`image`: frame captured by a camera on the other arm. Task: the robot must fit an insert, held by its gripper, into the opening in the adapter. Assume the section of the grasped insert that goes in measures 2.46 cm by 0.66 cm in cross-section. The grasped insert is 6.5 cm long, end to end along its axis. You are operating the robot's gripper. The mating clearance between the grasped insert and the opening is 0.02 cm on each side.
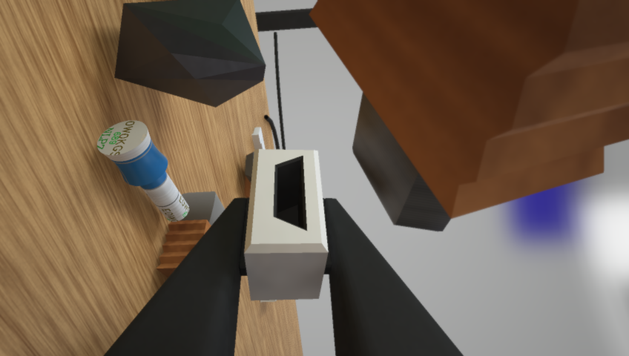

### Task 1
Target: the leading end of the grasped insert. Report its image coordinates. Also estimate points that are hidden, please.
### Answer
(387, 181)
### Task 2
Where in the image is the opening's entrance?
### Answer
(289, 189)
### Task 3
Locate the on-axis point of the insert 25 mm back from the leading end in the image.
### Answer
(431, 54)
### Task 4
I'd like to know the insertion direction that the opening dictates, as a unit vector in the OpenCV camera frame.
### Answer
[-0.08, 0.69, 0.72]
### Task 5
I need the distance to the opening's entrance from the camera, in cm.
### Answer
9.0 cm
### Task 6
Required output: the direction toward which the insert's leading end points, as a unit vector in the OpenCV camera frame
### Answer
[-0.04, 0.63, 0.78]
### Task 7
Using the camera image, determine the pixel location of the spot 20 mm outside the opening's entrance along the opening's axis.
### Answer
(291, 130)
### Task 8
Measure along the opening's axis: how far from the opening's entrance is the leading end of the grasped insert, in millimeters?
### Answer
24.8 mm
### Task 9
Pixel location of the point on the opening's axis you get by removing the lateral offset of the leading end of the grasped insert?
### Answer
(292, 112)
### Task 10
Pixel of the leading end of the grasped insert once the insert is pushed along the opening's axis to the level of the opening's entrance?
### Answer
(362, 254)
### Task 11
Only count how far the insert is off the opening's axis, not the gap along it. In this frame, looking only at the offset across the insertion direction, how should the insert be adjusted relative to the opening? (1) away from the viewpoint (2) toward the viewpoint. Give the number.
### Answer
1
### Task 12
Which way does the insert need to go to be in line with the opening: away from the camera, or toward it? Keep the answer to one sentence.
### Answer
It needs to go away from the camera.
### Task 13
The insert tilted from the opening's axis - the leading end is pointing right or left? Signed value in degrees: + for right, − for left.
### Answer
1.2
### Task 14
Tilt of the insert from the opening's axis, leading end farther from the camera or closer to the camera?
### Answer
farther
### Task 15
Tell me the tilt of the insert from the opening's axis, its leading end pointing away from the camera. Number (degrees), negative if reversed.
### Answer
5.3
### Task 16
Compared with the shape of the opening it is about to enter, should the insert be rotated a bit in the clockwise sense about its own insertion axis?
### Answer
Yes
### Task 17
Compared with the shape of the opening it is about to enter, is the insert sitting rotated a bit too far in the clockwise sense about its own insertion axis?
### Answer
No
